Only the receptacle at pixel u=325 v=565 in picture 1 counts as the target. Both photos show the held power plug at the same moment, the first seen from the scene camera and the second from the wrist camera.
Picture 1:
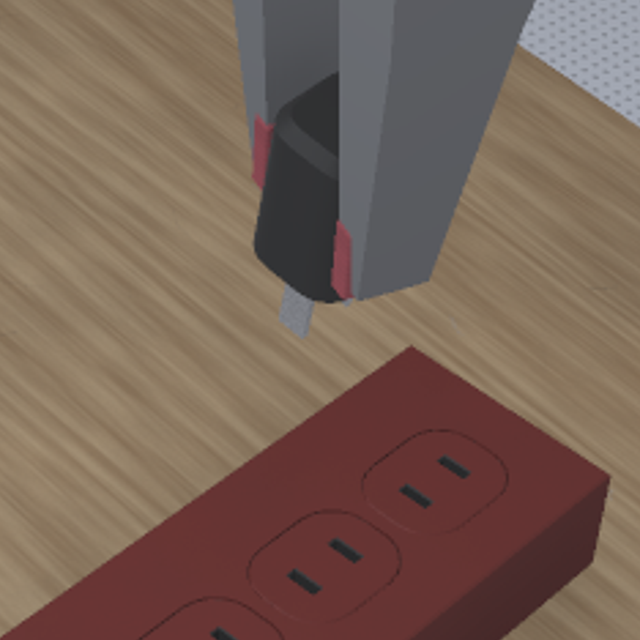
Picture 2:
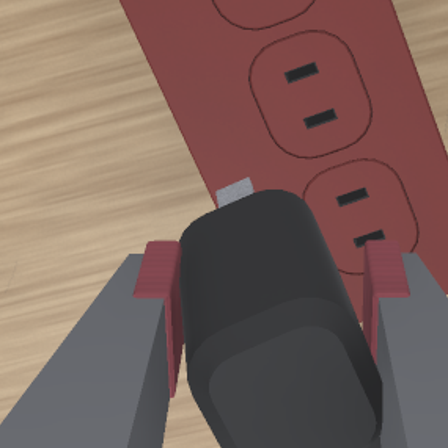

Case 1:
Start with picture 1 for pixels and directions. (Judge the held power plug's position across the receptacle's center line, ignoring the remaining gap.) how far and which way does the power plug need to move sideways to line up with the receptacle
6 mm right

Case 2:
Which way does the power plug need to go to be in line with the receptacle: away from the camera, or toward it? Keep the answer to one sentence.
It needs to go toward the camera.

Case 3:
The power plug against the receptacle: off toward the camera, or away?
away

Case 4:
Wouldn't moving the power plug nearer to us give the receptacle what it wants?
Yes

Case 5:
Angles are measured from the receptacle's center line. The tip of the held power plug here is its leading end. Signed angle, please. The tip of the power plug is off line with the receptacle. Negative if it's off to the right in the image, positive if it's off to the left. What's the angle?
6°

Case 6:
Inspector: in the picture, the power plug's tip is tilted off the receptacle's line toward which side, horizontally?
Left

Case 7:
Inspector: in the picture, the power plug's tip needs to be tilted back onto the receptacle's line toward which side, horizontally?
Right

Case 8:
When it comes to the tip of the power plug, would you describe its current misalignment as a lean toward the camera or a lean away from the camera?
Away

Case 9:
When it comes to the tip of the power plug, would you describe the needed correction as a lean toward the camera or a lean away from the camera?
Toward

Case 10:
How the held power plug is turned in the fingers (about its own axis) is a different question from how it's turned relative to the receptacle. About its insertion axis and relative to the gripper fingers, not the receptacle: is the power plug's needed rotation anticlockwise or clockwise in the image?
clockwise

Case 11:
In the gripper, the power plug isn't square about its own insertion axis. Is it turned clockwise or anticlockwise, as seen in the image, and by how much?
anticlockwise, 22°

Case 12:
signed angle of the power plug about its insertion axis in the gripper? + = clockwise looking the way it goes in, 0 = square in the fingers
-22°
